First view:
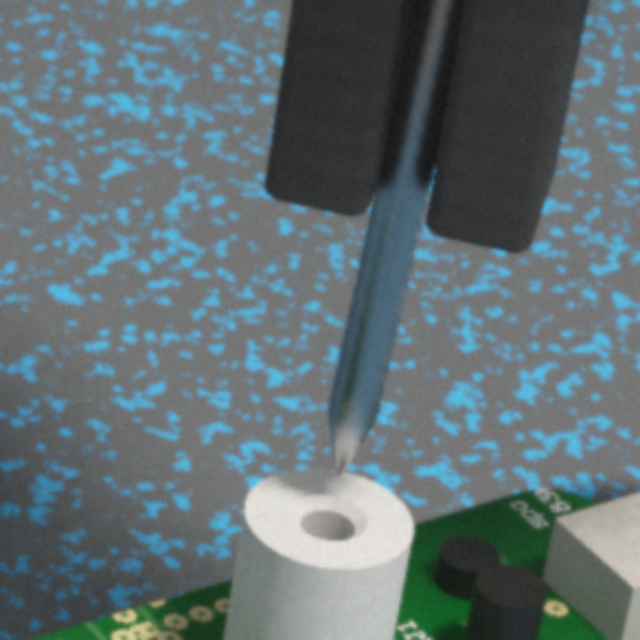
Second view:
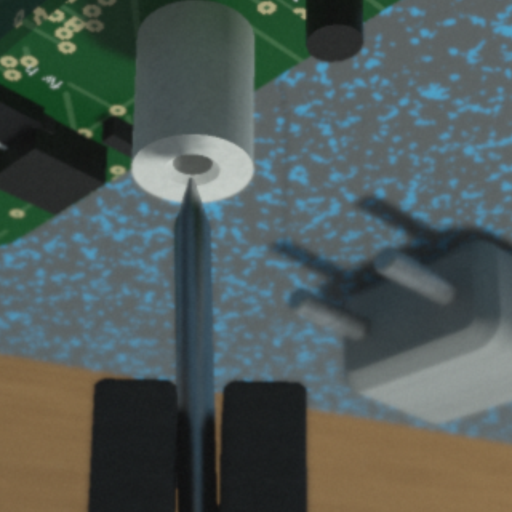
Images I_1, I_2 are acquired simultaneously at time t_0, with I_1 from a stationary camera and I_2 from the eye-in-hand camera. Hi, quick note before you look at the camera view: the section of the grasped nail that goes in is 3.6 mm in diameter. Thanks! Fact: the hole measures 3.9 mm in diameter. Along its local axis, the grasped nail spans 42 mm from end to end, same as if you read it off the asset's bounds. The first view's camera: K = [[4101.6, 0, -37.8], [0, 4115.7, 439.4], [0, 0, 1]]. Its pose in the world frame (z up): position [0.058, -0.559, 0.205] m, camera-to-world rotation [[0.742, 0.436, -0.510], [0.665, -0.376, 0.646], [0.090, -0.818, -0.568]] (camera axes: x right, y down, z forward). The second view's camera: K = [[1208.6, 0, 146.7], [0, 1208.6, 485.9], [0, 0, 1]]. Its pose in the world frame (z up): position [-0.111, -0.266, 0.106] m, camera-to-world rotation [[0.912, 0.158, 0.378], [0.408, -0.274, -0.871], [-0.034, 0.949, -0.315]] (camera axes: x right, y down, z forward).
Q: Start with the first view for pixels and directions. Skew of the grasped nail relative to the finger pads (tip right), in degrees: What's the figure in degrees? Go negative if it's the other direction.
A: -2
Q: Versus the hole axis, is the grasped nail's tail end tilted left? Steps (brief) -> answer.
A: Tip at (339, 473)
30 mm back along its center line: (420, 107)
If it were straight, that would be at (403, 102)
The difference has a component of 17.8 px right
At about 15.22 px/mm, that's 17.8 / 15.22 = 1.2 mm
Its tail end leans asin(1.2 / 30) = 2° that way, so its tip points left
Final answer: no
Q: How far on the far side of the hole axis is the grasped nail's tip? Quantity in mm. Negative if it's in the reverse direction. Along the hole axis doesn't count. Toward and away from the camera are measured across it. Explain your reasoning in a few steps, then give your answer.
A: The first view: tip at (339, 473), hole at (329, 518)
The second view: tip at (191, 179), hole at (192, 170)
Let g be the gap along the axis, d the offset away from the first view's camera, and s the offset to the right in the first view
s ≈ 0.2 mm
In the first view it looks 3.2 mm out along the axis: 0.82 g + 0.57 d = 3.2
In the second view it looks 0.8 mm out along the axis: 0.84 g - 0.54 d - 0.06 s = 0.8
Solving: g = 2.4 mm, d = 2.2 mm
Final answer: 2.2
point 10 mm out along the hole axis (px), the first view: (349, 400)
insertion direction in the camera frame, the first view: [-0.09, 0.82, 0.57]
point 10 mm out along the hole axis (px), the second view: (190, 261)
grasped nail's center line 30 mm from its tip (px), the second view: (197, 476)
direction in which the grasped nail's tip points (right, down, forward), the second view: [-0.01, -0.95, 0.31]
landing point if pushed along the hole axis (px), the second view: (191, 157)
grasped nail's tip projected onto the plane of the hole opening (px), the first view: (334, 501)
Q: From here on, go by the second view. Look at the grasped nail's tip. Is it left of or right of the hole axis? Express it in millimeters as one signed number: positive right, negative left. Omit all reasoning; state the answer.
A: -0.1
